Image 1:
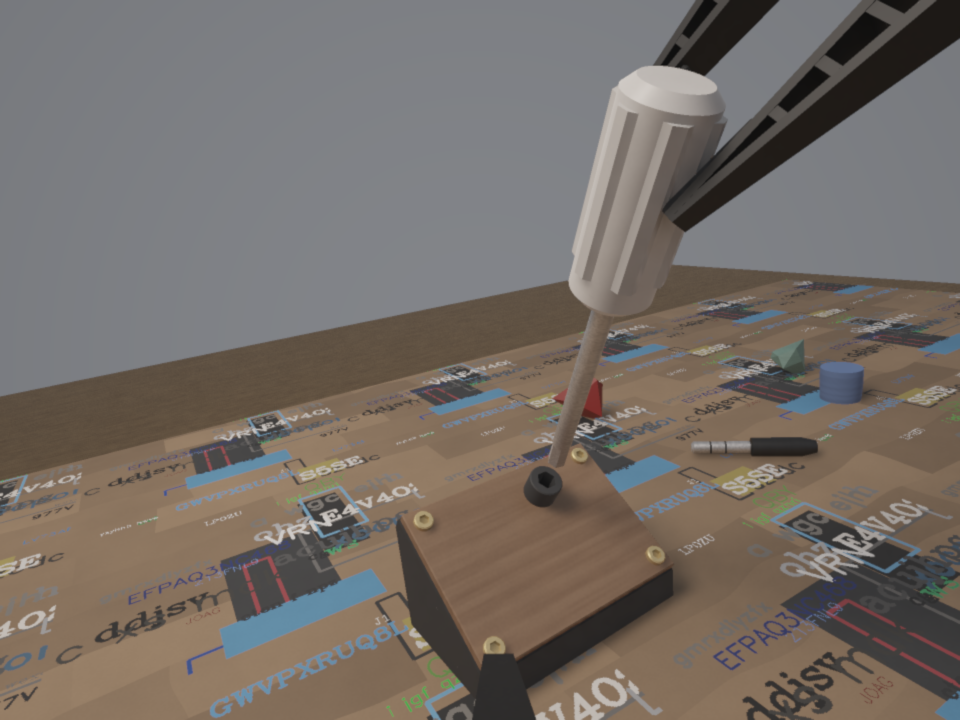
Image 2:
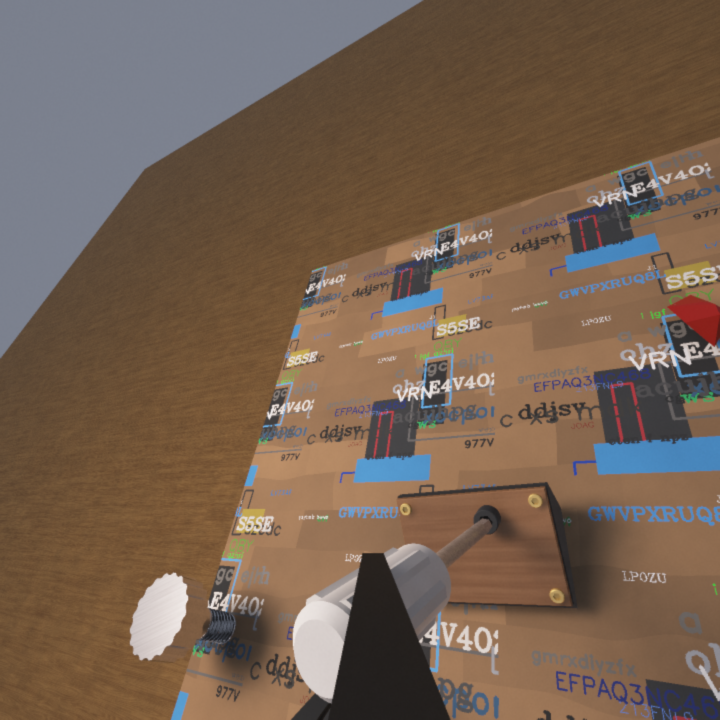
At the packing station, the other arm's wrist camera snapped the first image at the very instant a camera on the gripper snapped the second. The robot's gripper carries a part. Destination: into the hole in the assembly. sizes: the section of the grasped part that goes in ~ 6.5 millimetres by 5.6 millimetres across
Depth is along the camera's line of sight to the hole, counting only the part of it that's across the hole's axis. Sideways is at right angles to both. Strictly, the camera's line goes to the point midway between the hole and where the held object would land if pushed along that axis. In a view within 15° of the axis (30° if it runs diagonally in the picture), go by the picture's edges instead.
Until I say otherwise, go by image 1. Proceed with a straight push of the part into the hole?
No. Swing the part's back end 7° right, pivoting on its tip. Roll it 12° counterclockwise, as seen from its back end. Move the part 0.0027 m towards the camera. Then push it straight in.
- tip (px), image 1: [556, 461]
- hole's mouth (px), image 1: [546, 479]
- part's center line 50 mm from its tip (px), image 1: [588, 358]
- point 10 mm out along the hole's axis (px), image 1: [555, 464]
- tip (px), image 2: [485, 524]
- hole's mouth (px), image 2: [485, 522]
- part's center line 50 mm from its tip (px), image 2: [447, 556]
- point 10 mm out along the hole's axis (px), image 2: [481, 529]
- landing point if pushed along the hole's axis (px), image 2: [489, 519]
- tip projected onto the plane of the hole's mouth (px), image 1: [548, 474]

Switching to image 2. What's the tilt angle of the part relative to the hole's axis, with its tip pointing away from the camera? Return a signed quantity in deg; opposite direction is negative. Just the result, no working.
1

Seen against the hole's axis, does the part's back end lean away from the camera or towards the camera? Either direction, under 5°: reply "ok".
ok

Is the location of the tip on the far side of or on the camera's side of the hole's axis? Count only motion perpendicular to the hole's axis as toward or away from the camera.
camera's side

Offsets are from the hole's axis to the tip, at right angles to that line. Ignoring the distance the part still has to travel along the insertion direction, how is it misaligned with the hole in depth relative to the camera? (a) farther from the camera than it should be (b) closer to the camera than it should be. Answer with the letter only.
b

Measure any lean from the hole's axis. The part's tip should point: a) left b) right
a
